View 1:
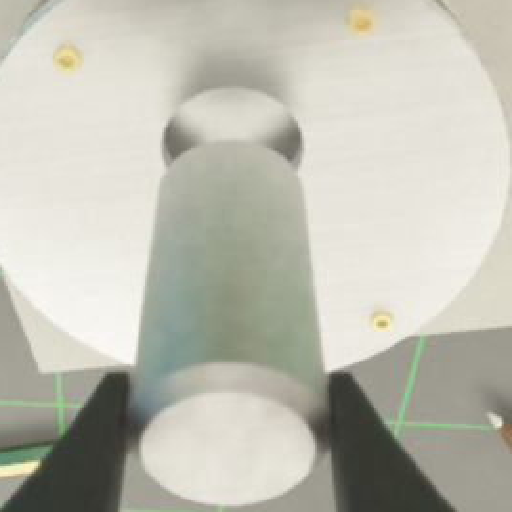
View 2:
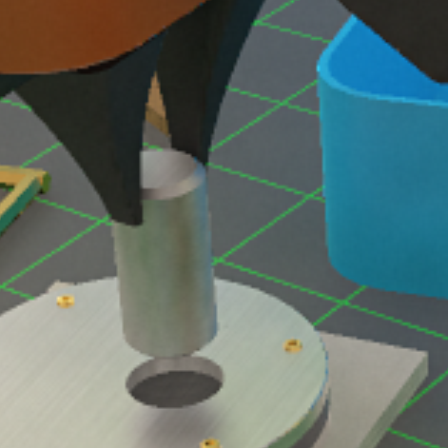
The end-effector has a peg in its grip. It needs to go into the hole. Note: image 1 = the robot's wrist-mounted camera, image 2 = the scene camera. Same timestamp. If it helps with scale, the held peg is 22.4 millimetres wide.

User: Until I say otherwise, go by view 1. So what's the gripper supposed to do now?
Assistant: It's lined up and straight, so push it straight in.
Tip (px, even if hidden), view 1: [230, 193]
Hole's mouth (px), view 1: [232, 149]
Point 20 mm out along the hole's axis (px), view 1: [231, 226]
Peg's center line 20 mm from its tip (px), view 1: [229, 283]
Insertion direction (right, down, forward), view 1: [0.00, -0.52, 0.85]
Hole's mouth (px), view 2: [175, 380]
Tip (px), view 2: [171, 337]
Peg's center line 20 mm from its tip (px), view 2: [164, 265]
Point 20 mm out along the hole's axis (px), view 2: [168, 309]
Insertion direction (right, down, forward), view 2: [0.07, 0.85, 0.53]
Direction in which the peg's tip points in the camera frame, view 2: [0.07, 0.84, 0.53]
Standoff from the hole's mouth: 12.1 mm
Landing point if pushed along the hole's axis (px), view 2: [175, 380]
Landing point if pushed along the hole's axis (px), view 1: [231, 149]
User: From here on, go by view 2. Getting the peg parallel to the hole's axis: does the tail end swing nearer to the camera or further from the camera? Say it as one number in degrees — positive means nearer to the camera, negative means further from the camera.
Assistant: 0
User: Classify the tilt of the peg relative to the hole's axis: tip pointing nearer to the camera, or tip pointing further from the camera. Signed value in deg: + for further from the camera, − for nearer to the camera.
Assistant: 0
